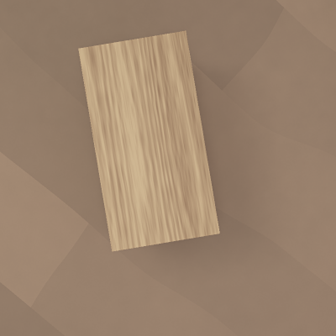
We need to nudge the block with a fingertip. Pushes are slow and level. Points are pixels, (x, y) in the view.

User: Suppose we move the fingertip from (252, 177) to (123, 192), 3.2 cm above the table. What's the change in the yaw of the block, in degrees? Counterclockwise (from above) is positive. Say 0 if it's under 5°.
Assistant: -51
